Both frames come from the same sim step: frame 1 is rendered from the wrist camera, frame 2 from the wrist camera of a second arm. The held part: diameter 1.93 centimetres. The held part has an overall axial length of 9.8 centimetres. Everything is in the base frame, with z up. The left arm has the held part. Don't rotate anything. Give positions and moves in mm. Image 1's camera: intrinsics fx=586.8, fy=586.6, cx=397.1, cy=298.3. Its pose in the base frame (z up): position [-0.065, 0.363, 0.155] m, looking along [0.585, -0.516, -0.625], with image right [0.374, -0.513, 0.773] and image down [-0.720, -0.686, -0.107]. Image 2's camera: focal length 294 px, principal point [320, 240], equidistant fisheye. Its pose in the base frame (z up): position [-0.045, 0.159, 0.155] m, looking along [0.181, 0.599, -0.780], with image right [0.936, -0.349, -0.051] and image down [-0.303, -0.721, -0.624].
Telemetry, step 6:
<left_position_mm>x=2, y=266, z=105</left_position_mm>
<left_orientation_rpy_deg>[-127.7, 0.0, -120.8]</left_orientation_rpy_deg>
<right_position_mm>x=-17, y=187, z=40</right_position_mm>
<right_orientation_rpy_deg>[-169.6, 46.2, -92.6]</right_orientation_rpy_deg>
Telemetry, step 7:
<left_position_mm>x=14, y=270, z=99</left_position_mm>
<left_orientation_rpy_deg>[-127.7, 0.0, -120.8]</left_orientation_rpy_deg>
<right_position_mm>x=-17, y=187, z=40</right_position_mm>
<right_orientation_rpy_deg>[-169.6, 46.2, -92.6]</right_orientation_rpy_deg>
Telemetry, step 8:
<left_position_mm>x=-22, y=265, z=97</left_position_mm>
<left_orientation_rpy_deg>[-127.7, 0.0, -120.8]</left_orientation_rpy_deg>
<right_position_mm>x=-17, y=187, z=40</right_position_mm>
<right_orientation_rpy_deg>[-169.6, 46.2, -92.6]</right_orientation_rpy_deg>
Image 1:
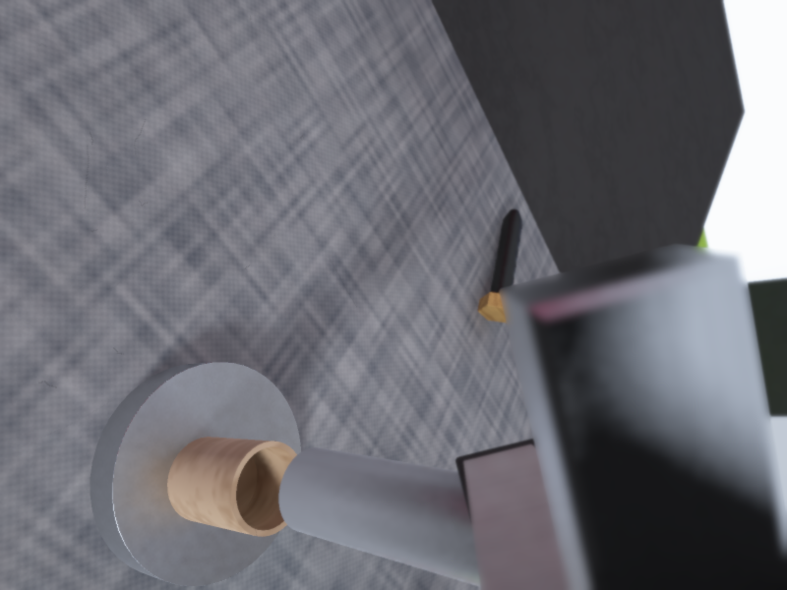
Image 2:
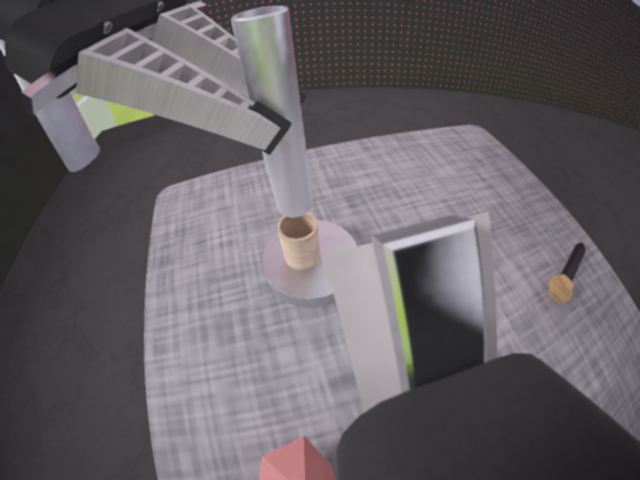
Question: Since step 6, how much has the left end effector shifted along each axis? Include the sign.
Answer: x=-24, y=-1, z=-8
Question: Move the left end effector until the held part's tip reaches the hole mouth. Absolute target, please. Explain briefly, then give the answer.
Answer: Now at x=-22, y=265, z=97
Move by x=-1, y=-1, z=-16
x: -22 - 1 = -23
y: 265 - 1 = 264
z: 97 - 16 = 81
So: x=-23, y=264, z=81
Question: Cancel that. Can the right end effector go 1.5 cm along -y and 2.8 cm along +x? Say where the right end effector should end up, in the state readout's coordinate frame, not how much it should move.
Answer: x=11, y=172, z=40
